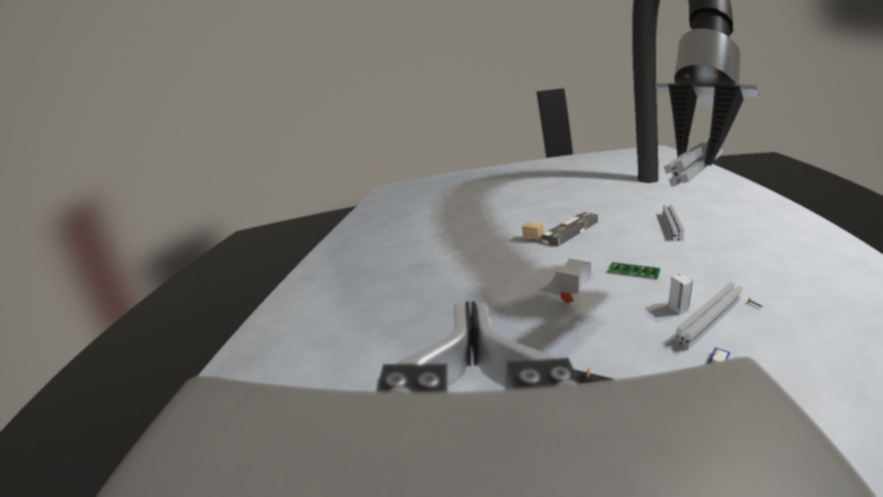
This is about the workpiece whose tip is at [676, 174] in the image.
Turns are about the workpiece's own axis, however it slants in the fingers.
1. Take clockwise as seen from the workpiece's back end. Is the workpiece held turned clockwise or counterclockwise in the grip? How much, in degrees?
Clockwise, 22.9°

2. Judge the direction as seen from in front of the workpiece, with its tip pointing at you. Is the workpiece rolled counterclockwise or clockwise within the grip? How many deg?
Counterclockwise, 22.9°

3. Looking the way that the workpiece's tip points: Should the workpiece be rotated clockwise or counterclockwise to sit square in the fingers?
Counterclockwise
